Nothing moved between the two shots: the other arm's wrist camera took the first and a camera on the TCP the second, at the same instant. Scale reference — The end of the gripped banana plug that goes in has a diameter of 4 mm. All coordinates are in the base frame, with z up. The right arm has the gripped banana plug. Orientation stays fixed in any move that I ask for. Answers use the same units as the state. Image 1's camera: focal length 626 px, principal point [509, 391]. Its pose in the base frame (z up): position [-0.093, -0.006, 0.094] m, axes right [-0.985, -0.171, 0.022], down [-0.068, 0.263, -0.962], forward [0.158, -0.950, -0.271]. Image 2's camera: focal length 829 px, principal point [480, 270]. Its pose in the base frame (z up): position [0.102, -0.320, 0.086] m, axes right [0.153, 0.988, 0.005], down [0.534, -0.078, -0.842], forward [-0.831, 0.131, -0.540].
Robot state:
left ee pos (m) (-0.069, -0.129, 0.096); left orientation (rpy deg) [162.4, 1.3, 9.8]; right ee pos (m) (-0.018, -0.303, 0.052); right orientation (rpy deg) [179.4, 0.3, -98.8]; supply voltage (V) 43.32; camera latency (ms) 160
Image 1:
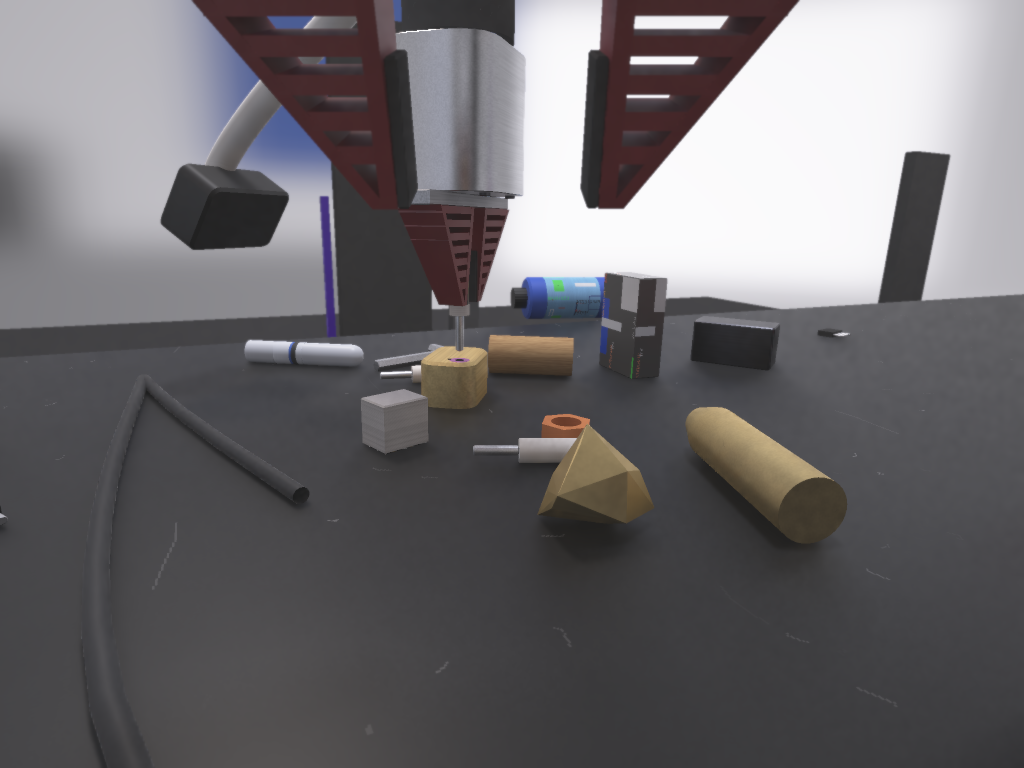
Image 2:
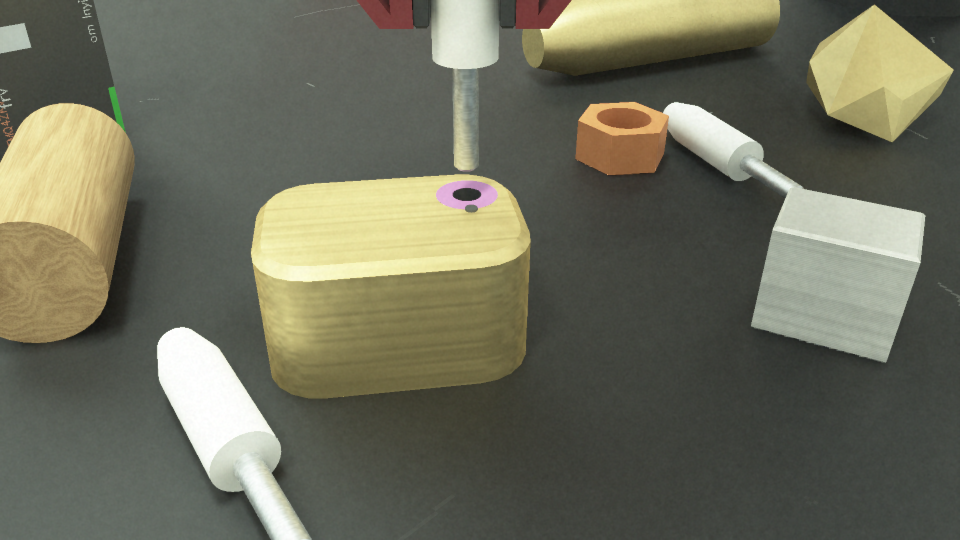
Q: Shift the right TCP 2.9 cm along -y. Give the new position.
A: (-0.018, -0.332, 0.052)
